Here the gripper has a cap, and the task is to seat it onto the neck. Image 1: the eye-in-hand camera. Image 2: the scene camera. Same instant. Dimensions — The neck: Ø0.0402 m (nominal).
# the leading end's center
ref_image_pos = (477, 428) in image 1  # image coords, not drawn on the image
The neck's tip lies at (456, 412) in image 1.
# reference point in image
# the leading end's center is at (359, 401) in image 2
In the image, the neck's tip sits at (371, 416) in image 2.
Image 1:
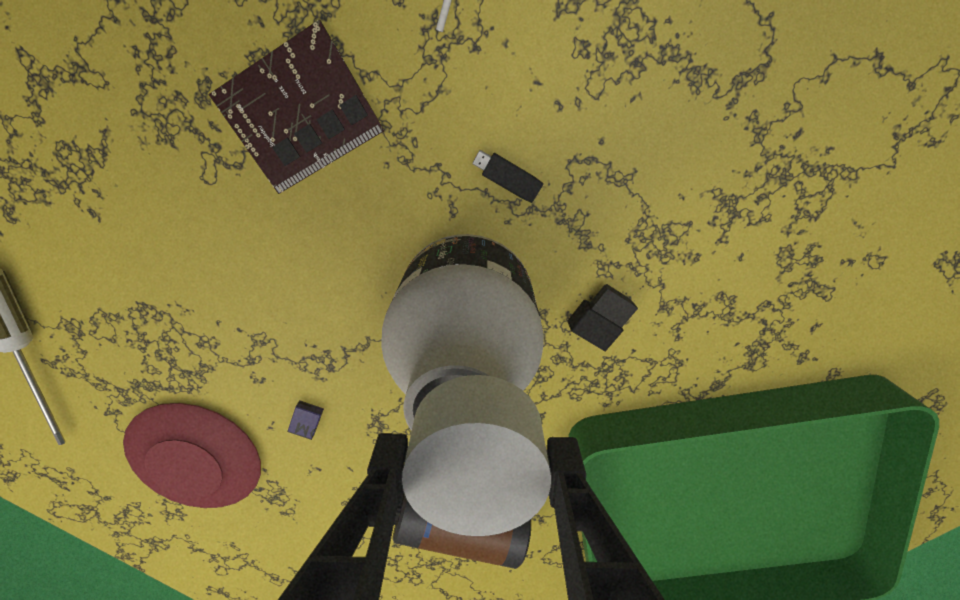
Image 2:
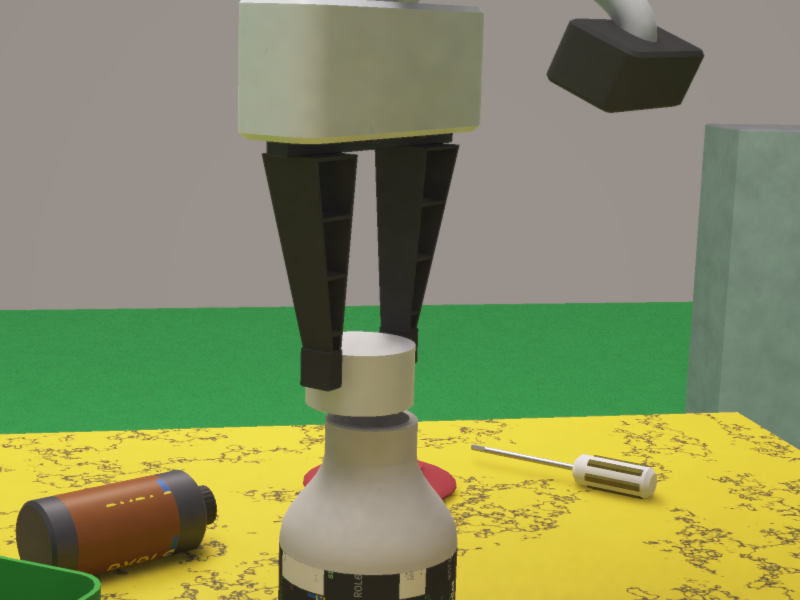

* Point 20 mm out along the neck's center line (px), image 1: (452, 449)
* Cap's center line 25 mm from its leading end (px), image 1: (476, 481)
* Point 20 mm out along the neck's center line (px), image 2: (373, 371)
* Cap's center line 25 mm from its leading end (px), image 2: (360, 344)
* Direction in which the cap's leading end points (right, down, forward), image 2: [-0.03, 0.98, 0.19]
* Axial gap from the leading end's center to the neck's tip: 8.2 mm
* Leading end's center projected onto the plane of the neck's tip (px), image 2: (359, 420)
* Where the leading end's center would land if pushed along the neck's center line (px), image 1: (477, 414)
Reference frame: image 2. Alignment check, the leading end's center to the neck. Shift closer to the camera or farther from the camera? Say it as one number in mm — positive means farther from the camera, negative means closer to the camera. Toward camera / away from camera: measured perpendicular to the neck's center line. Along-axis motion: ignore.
6.1
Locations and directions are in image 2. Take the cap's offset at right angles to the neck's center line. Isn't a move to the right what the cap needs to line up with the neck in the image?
Yes
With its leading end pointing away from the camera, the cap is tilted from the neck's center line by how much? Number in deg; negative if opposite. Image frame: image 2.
0
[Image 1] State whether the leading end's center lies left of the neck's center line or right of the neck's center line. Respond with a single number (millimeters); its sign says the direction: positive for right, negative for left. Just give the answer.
8.2
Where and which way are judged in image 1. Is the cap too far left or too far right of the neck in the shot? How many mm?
Right, 8.2 mm
